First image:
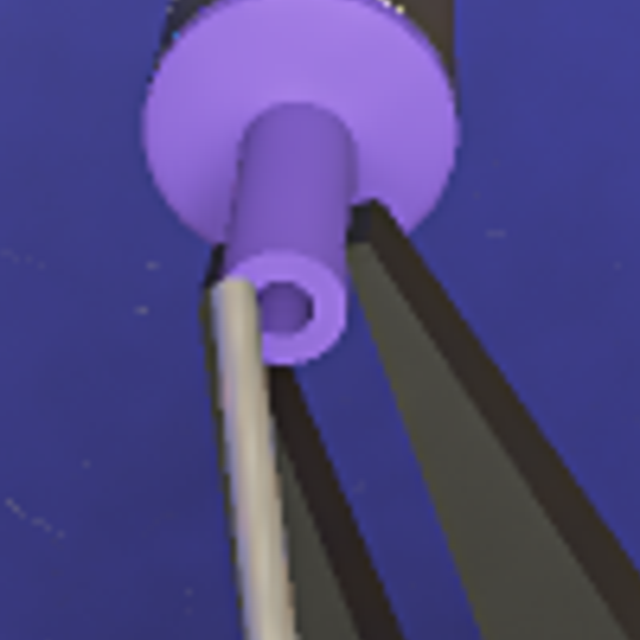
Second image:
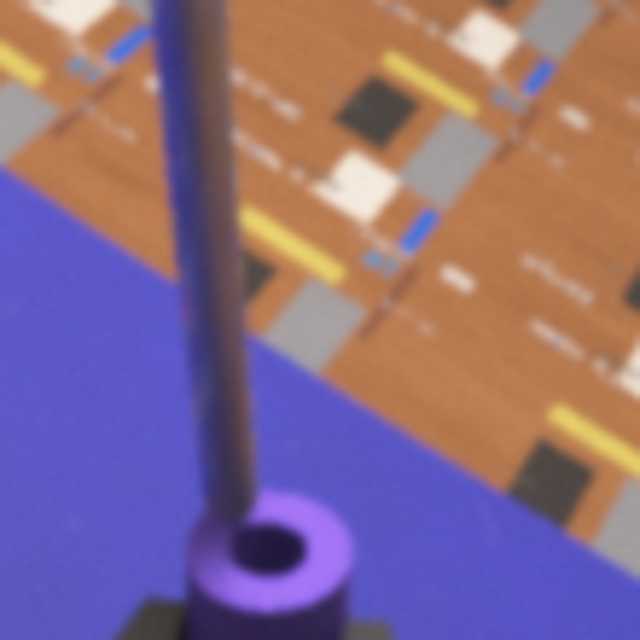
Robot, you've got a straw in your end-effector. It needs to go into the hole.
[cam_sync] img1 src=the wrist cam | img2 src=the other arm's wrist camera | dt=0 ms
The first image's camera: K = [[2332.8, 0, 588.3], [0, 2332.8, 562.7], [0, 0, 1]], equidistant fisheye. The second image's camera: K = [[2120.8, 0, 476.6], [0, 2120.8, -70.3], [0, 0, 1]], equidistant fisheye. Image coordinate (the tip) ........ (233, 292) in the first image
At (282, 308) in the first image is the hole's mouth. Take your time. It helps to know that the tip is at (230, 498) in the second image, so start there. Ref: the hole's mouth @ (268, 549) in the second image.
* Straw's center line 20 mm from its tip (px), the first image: (252, 467)
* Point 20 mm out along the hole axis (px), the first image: (270, 431)
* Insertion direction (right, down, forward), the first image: [-0.06, -0.60, 0.80]
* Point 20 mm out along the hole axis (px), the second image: (265, 332)
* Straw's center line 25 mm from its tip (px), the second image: (213, 313)
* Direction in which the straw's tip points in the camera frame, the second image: [-0.05, 0.68, 0.73]
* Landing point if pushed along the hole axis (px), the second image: (231, 510)
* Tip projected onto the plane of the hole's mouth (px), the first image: (234, 286)
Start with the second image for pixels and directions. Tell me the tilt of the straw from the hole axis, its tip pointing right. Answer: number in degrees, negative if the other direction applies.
+1.5
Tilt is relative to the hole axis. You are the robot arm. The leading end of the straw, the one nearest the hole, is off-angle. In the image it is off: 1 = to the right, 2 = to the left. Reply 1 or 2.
1
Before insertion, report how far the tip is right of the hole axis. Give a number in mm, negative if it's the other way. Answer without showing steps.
-3
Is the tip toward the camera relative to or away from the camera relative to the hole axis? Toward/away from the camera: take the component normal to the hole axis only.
Away
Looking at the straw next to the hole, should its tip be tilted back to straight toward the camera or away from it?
Its tip should be tilted back toward the camera.
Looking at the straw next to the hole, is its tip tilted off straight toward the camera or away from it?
Its tip is tilted off away from the camera.
